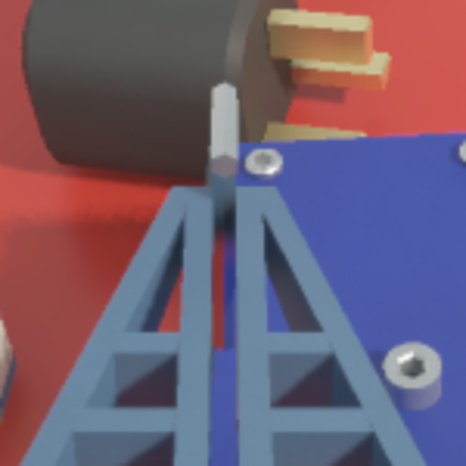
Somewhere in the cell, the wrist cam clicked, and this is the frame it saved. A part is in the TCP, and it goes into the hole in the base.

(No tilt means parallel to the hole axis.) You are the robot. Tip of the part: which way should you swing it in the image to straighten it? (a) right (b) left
a

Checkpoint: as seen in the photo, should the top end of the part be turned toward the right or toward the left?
left

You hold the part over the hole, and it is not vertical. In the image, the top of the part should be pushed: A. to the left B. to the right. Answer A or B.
A

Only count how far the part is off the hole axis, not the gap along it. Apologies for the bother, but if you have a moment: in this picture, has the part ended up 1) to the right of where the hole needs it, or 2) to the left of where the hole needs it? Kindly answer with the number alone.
2

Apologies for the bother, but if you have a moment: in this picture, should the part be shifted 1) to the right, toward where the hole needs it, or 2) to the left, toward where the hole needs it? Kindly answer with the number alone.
1

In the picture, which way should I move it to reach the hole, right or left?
right

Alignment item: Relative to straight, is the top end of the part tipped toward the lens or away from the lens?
The top end is tipped 10° away from the lens.

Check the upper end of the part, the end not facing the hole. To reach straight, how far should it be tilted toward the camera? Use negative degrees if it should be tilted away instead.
10°
